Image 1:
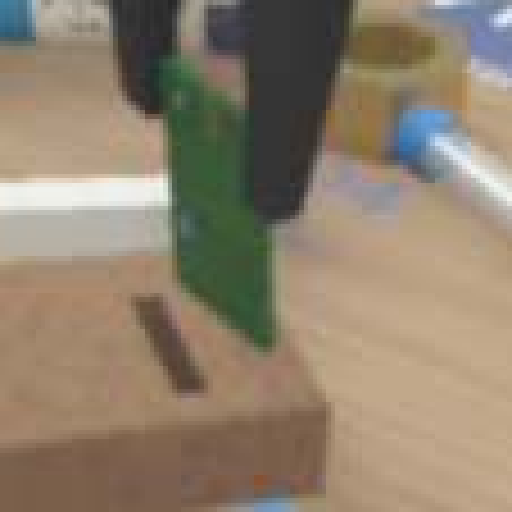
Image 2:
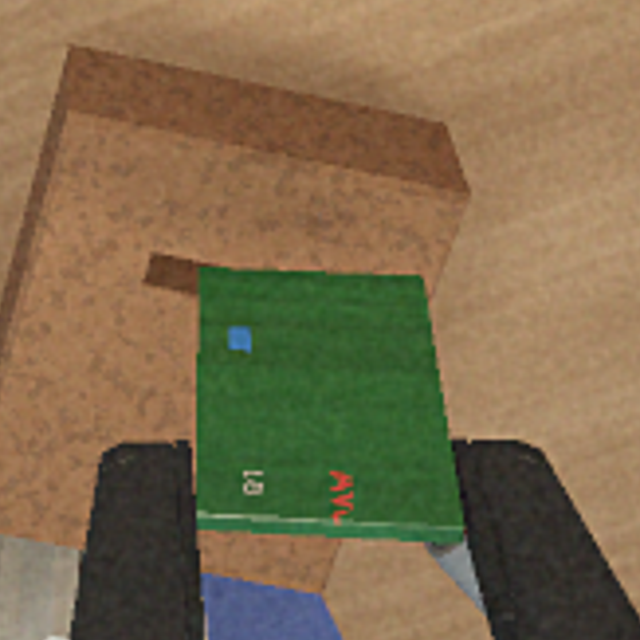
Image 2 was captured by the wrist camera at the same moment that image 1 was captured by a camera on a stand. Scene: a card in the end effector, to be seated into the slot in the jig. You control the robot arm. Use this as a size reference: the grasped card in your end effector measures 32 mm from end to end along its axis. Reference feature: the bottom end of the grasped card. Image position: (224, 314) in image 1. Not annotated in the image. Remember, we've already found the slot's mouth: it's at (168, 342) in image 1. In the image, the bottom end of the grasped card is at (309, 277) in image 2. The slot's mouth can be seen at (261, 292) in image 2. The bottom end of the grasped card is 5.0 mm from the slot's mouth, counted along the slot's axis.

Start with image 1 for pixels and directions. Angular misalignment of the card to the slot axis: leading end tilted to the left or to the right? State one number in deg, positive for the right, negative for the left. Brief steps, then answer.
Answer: Leading end at (224, 314)
30 mm back along its center line: (212, 103)
If it were straight, that would be at (234, 105)
The difference has a component of 22.4 px to the left
At about 7.82 px/mm, that's 22.4 / 7.82 = 2.9 mm
Its back end leans asin(2.9 / 30) = 6° that way, so its leading end points to the right
Answer: 6

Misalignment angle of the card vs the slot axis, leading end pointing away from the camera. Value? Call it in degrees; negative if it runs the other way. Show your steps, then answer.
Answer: If it were straight, the card would be seen about 60° from end-on
It's seen about 61° from end-on
Its back end leans 61 - 60 = 1° further from the camera, so its leading end points nearer to the camera
Answer: -1

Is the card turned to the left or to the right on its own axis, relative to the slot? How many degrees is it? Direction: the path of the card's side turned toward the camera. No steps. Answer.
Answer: right, 14°
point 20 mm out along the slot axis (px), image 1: (172, 208)
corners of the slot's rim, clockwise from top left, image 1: (129, 296), (159, 292), (209, 390), (177, 395)
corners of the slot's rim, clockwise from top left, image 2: (152, 253), (379, 299), (368, 330), (142, 285)
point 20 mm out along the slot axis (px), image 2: (281, 425)
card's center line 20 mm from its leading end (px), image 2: (320, 424)
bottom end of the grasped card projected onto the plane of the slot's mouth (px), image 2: (304, 247)
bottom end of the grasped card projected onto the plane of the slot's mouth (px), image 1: (222, 347)
